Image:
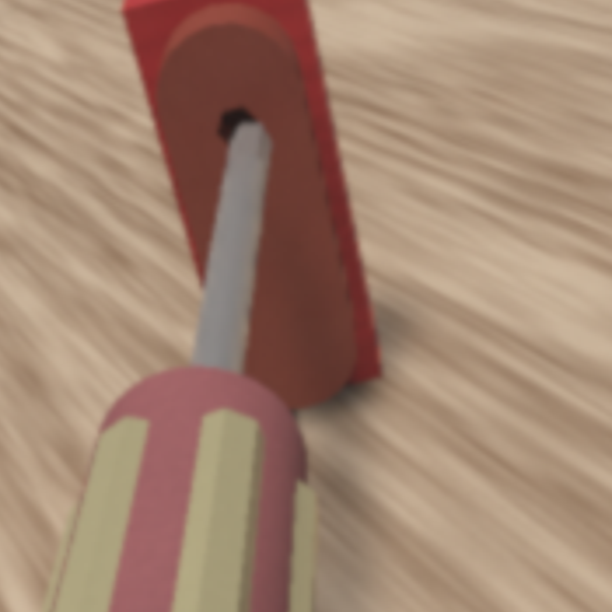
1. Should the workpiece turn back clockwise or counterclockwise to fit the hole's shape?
counterclockwise
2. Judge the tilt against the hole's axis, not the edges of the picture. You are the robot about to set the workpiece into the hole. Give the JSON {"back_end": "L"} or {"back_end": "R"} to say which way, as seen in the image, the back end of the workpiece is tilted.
{"back_end": "L"}
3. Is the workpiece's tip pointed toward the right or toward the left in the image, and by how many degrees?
Toward the right, 2.0°
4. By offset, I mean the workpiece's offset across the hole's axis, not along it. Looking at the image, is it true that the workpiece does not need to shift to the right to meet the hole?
Yes
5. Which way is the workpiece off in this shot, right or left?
It's off to the right.
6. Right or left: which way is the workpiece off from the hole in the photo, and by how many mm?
Right, 2 mm
